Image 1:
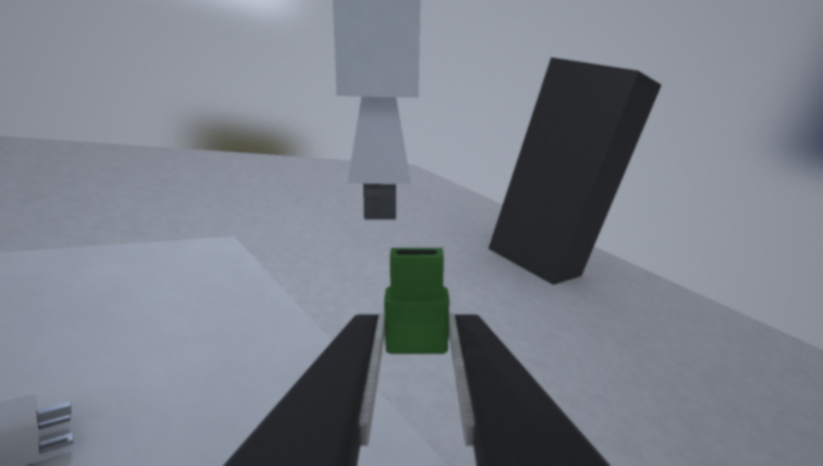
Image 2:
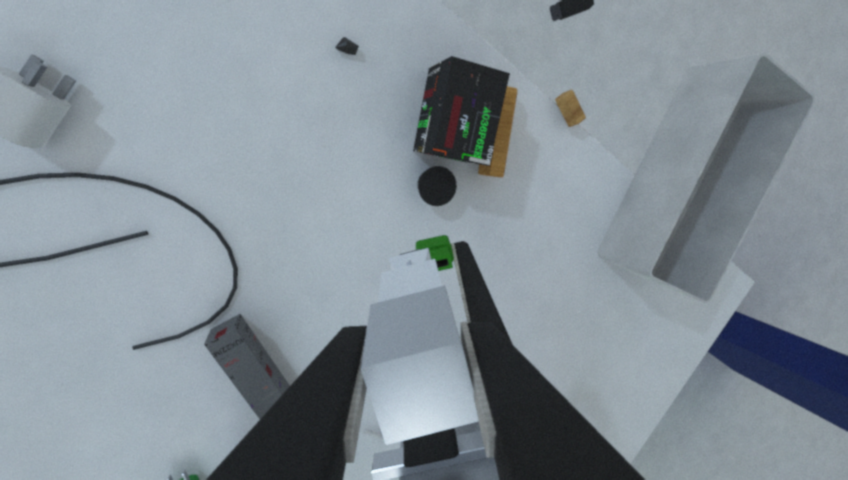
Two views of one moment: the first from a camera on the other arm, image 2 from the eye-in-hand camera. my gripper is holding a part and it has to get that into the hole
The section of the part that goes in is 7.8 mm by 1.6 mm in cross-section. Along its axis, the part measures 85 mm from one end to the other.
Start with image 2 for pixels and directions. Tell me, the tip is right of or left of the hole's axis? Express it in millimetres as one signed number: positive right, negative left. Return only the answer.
-9.6
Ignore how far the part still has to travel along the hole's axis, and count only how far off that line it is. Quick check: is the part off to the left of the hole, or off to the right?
It's off to the left.
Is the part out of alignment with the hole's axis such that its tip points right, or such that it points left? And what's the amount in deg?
1 deg left
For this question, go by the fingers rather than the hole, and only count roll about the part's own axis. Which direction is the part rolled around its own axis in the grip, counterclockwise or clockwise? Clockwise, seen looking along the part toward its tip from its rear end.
counterclockwise
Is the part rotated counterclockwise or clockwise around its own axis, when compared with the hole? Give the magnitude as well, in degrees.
2 deg counterclockwise
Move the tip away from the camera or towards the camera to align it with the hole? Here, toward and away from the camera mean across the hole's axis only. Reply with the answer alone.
away
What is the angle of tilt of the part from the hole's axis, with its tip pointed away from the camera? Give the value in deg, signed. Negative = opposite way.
-1
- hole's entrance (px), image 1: [416, 252]
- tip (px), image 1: [380, 218]
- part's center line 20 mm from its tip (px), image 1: [379, 133]
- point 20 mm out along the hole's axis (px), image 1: [416, 163]
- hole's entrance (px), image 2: [436, 264]
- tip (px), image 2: [409, 253]
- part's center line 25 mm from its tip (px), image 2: [412, 277]
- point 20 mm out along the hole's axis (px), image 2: [440, 283]
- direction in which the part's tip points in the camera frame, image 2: [-0.07, -0.27, 0.96]
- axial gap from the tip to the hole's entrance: 5.3 mm
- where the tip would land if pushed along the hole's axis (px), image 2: [409, 249]
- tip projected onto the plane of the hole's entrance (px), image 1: [380, 239]
